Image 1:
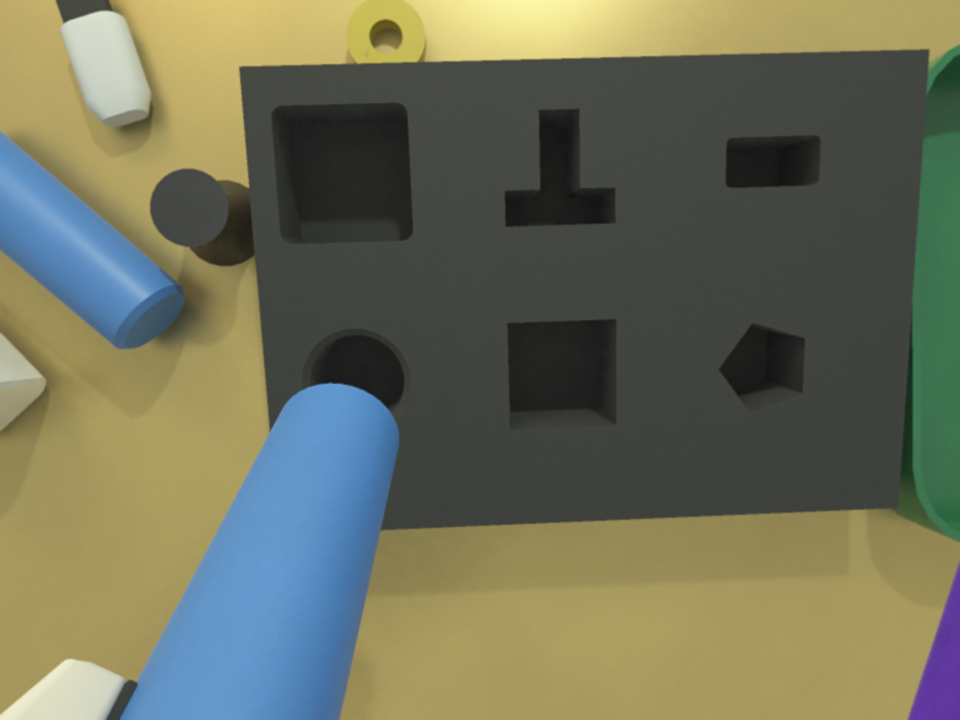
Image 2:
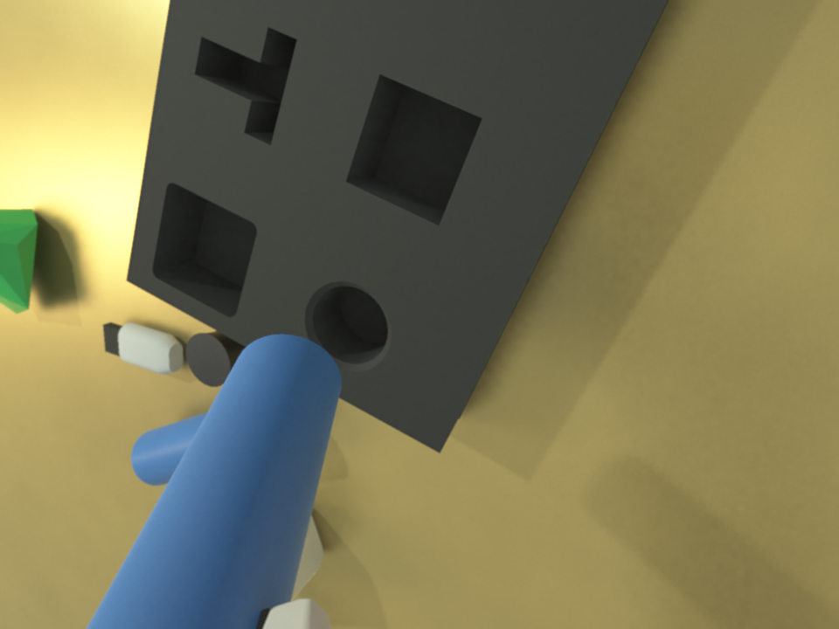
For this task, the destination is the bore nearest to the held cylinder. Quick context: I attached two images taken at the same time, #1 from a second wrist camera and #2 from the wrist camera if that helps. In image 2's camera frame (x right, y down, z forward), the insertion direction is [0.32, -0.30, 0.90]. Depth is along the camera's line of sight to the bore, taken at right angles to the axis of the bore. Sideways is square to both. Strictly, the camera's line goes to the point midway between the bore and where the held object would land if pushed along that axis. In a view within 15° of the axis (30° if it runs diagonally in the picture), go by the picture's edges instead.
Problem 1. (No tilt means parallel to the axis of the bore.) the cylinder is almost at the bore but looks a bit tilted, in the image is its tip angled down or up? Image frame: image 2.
its tip is angled up.

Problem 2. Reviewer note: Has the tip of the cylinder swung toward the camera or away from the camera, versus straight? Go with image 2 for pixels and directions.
The tip has swung 7° away from the camera.

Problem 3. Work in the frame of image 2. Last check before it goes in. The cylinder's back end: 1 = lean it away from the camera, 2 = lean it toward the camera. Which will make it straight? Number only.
1

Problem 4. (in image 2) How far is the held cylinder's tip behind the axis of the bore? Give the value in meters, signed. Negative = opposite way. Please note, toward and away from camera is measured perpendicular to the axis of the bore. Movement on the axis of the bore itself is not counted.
-0.0044

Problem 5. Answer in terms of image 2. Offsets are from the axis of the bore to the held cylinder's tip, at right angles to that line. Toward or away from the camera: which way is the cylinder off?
Toward the camera
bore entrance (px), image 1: [356, 382]
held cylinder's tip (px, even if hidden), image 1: [340, 430]
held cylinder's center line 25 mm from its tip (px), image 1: [312, 508]
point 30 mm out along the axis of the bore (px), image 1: [335, 405]
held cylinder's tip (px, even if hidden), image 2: [290, 375]
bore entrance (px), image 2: [346, 327]
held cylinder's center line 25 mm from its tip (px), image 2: [264, 442]
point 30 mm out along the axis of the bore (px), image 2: [299, 362]
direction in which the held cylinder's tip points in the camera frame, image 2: [0.01, -0.48, 0.88]
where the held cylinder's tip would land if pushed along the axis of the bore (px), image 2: [358, 323]
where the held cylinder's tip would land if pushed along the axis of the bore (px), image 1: [368, 393]

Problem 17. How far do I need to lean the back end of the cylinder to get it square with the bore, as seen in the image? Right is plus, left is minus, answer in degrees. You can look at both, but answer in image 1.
2°

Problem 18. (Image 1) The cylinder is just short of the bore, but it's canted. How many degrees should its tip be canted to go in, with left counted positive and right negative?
+2°

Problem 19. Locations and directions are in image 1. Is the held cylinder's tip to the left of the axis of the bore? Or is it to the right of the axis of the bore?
right

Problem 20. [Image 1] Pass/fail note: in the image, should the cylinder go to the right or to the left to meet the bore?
To the left
